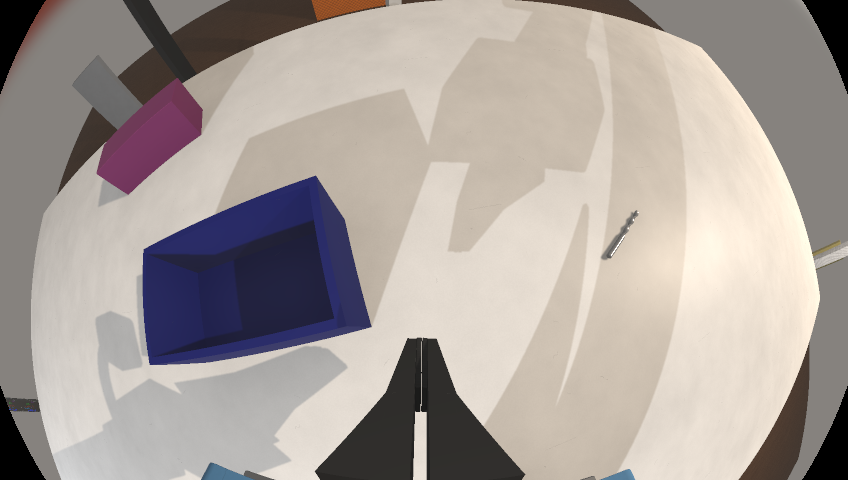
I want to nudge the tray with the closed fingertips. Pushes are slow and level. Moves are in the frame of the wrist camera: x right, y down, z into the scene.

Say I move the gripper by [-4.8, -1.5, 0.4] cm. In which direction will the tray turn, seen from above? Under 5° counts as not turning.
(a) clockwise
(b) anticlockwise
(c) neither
c
